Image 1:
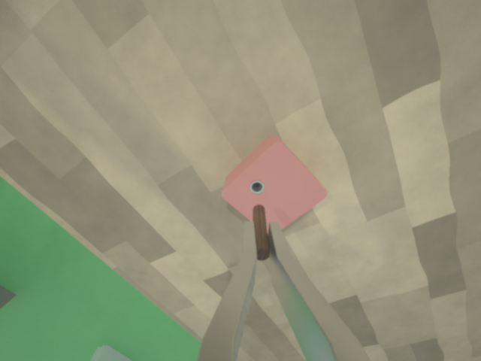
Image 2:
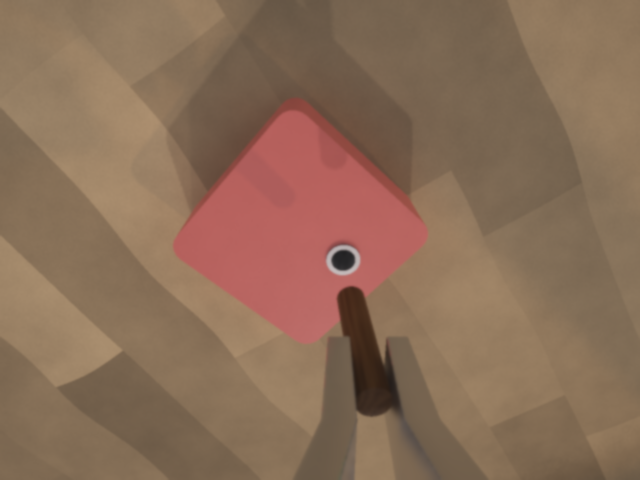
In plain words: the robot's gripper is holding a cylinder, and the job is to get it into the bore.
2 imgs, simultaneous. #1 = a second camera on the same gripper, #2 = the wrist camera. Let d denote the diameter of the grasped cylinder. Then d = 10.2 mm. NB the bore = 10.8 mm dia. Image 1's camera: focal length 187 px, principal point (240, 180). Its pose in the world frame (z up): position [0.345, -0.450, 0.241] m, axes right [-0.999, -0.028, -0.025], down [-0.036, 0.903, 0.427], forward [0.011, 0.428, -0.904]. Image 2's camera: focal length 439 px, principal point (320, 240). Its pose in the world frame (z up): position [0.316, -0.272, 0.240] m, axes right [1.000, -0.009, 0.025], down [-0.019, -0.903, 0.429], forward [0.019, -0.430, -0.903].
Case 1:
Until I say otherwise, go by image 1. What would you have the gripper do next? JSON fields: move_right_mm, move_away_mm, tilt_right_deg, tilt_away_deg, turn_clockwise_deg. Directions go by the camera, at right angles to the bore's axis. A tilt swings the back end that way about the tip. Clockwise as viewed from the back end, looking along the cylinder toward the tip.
{"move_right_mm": 0.6, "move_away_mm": -3.4, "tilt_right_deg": 2, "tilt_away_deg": 0, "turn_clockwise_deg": 0}
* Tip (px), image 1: (258, 209)
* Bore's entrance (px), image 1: (256, 187)
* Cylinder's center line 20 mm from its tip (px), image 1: (259, 224)
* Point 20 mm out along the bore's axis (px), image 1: (258, 197)
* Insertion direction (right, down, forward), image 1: [0.02, -0.43, 0.90]
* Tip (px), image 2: (350, 298)
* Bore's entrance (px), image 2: (343, 260)
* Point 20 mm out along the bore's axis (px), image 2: (347, 284)
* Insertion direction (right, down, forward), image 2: [-0.02, -0.43, 0.90]
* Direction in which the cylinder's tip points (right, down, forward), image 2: [-0.06, -0.43, 0.90]
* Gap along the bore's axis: 35.4 mm
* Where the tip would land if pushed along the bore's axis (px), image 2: (343, 253)
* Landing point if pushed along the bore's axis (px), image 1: (256, 190)

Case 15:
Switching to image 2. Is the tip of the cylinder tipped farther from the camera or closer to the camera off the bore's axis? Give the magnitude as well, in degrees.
0°
